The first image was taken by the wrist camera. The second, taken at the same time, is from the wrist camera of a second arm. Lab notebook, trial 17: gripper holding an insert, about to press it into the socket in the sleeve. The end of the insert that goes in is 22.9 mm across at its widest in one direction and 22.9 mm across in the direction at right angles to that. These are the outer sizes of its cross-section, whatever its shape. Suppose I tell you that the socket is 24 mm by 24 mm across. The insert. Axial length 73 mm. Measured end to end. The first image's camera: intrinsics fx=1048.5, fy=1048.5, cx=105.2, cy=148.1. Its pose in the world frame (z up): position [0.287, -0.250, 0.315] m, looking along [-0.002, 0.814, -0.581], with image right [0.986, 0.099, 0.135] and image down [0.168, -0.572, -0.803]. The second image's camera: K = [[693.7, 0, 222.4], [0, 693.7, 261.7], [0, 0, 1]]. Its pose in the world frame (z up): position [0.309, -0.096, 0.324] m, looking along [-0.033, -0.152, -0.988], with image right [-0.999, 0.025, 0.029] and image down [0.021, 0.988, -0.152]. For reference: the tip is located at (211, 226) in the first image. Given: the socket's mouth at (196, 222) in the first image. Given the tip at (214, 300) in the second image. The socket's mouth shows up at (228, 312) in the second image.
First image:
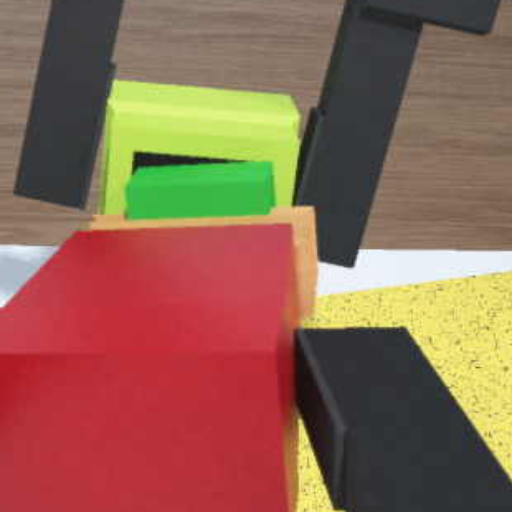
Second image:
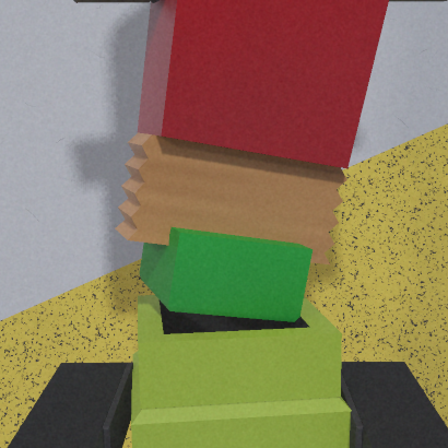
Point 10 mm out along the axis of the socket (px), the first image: (198, 243)
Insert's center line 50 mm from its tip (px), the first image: (158, 354)
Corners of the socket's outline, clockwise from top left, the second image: (159, 299), (280, 294), (310, 327), (163, 334)
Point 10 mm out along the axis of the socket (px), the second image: (227, 257)
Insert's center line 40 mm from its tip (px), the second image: (253, 70)
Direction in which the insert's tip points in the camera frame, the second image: [-0.17, 0.97, 0.15]
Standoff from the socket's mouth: 2.5 mm
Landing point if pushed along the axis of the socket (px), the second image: (214, 313)
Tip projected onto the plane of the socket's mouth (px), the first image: (211, 221)
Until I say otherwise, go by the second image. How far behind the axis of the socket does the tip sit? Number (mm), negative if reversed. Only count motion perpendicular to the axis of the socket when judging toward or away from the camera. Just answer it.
-0.7
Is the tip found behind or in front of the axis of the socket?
In front
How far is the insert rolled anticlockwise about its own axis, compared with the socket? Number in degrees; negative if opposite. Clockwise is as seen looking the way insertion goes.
11
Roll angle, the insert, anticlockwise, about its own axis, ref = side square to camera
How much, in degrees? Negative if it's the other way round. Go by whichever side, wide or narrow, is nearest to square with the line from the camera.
20
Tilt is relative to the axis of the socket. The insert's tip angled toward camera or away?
toward
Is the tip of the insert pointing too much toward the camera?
Yes
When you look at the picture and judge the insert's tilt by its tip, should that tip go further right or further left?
The tip should go further right.
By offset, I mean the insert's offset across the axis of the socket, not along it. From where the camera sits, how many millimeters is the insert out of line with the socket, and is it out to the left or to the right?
2.5 mm, to the left
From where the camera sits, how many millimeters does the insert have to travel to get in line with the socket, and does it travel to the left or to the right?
2.5 mm, to the right
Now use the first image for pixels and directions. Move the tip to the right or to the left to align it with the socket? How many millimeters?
Left, 2.6 mm
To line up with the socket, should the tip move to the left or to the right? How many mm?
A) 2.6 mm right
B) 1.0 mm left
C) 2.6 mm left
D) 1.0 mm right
C
